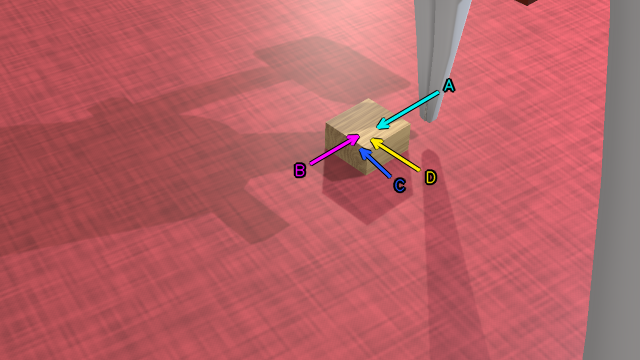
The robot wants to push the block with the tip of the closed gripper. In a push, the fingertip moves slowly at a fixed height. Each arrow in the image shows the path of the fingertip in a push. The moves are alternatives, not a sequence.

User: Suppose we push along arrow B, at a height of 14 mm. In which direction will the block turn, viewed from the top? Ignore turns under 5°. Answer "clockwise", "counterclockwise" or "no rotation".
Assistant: no rotation

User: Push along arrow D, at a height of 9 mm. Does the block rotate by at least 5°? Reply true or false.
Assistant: false

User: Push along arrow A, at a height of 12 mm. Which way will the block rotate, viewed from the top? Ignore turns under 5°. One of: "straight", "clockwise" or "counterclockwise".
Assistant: straight
